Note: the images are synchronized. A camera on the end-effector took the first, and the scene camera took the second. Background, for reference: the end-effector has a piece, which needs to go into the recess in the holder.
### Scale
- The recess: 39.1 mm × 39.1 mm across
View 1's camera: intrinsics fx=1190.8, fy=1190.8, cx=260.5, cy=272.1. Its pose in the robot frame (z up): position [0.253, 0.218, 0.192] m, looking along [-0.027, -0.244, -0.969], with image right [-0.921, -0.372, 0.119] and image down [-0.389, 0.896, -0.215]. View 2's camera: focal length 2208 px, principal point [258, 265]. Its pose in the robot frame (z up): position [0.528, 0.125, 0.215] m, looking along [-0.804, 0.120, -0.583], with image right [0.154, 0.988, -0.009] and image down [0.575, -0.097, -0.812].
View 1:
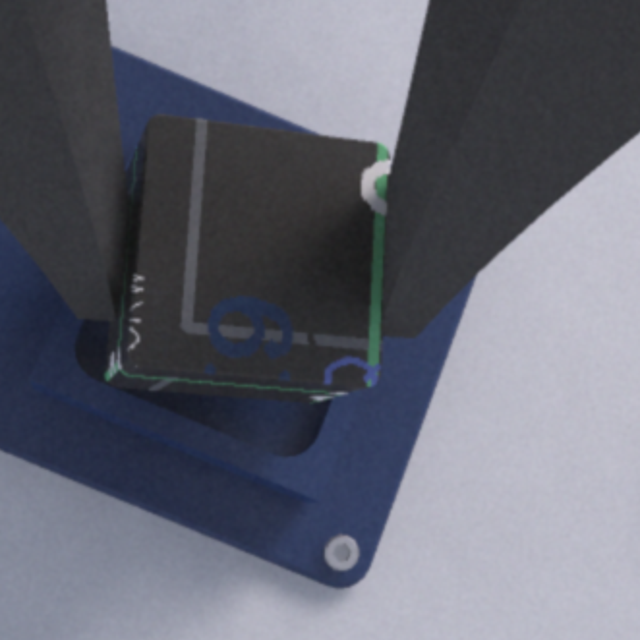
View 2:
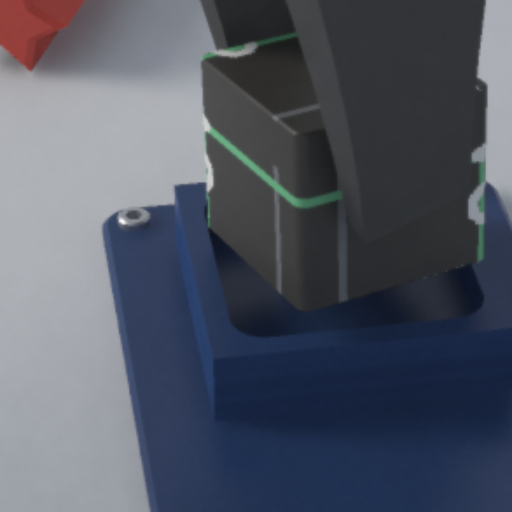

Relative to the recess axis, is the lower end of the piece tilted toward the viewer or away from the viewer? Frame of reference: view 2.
toward

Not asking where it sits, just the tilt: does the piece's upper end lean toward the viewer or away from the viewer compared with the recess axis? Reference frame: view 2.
away

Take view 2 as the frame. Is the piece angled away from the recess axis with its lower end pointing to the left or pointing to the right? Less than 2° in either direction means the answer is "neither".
neither

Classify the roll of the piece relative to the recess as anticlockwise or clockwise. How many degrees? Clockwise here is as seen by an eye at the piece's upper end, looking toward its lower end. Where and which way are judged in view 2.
18.7° anticlockwise

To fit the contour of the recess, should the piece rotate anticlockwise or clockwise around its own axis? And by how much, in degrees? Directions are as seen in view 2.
18.7° clockwise

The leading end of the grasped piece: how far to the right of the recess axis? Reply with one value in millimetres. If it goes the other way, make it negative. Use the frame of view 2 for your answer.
0.6

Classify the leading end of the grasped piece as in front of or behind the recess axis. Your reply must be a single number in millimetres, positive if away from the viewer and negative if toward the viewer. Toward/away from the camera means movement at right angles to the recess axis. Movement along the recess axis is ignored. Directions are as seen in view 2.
-2.4

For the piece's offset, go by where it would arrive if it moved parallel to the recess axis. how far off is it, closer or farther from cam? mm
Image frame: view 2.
closer, 2.4 mm
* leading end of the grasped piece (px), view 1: [221, 287]
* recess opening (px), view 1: [234, 298]
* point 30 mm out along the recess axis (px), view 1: [257, 253]
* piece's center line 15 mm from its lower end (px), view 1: [241, 269]
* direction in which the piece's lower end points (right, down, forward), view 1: [-0.22, 0.18, 0.96]
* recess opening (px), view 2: [340, 252]
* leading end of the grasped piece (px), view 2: [343, 242]
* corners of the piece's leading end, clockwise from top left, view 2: [204, 224], [381, 176], [488, 260], [301, 315]
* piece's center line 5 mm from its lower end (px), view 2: [343, 213]
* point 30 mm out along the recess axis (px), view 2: [342, 87]
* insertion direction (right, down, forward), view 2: [0.01, 0.81, 0.58]
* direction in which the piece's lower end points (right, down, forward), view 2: [0.03, 0.87, 0.49]
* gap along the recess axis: 3.7 mm
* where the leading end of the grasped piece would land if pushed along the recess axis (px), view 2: [343, 261]
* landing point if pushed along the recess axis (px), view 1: [219, 292]

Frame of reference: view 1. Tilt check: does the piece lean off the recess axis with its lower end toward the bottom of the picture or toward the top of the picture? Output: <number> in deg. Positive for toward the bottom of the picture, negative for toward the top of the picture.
-2.0

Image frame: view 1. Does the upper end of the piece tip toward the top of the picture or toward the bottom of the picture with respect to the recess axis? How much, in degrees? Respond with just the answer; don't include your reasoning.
2.0° down
